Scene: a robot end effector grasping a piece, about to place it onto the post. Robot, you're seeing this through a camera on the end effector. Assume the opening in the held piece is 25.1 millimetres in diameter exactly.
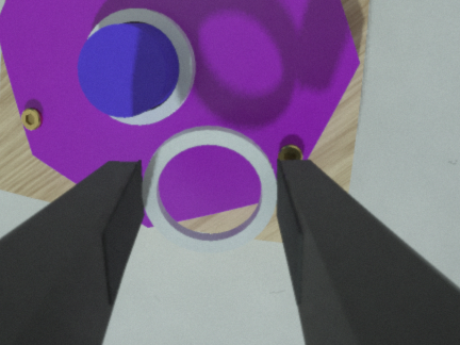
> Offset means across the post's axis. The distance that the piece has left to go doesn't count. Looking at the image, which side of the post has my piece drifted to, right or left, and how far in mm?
Right, 23.5 mm

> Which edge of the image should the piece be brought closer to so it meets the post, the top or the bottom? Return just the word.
top

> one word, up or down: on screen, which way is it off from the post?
down

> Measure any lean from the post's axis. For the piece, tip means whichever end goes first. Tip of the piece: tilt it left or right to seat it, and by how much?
Right by 9°

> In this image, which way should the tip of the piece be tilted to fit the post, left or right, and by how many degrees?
Right, 9 degrees

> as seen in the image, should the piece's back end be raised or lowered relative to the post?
it should be raised.

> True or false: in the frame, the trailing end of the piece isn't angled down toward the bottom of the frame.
False

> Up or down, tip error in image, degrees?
Up 3°
